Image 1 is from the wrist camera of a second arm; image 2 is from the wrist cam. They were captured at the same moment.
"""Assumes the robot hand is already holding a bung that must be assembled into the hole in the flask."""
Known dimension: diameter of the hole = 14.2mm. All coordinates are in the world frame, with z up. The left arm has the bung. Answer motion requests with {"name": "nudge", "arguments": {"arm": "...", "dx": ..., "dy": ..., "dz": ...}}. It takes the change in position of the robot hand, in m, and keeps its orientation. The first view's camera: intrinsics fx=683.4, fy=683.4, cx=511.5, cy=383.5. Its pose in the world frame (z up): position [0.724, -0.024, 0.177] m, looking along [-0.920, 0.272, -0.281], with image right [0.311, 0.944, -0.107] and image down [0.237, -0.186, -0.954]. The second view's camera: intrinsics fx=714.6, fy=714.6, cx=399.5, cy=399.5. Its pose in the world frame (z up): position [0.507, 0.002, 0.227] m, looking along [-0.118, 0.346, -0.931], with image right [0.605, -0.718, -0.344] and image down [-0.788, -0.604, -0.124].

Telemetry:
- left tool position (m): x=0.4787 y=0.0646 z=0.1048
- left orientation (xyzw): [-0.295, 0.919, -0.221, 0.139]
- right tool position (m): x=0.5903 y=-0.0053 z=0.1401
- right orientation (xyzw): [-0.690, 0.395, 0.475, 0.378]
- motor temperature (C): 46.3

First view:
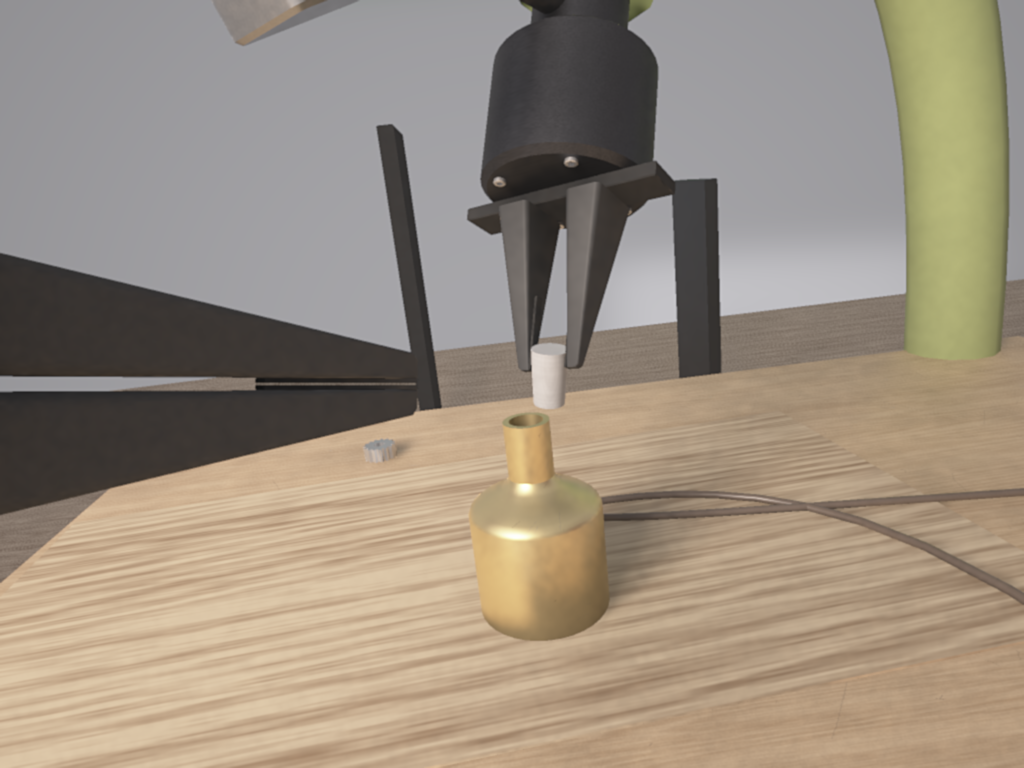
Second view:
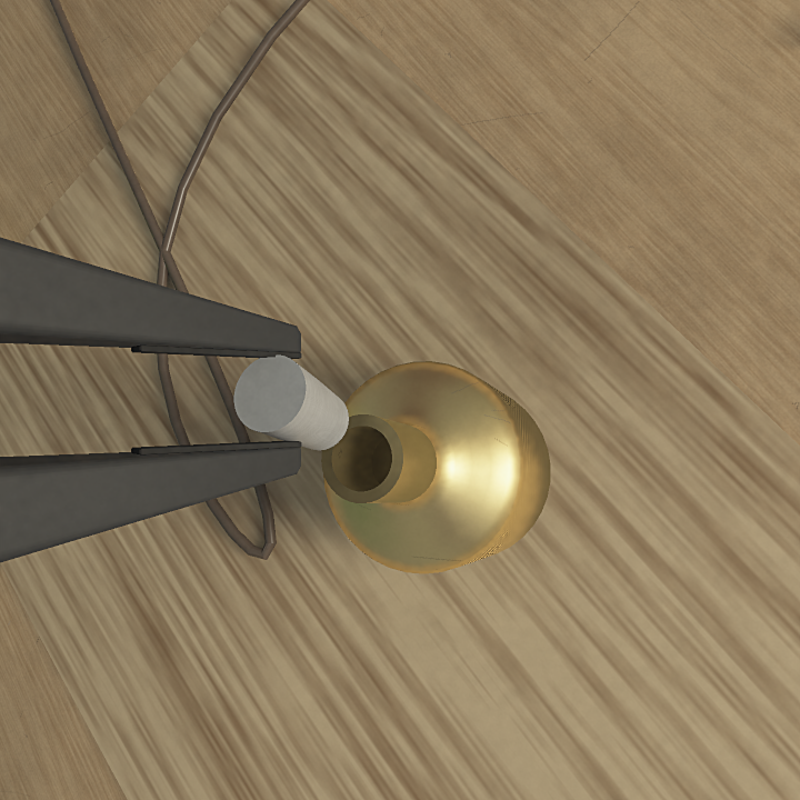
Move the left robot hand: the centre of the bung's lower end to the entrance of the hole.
{"name": "nudge", "arguments": {"arm": "left", "dx": -0.0015, "dy": -0.0103, "dz": -0.0058}}

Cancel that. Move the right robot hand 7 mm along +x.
{"name": "nudge", "arguments": {"arm": "right", "dx": 0.0070, "dy": 0.0000, "dz": 0.0000}}
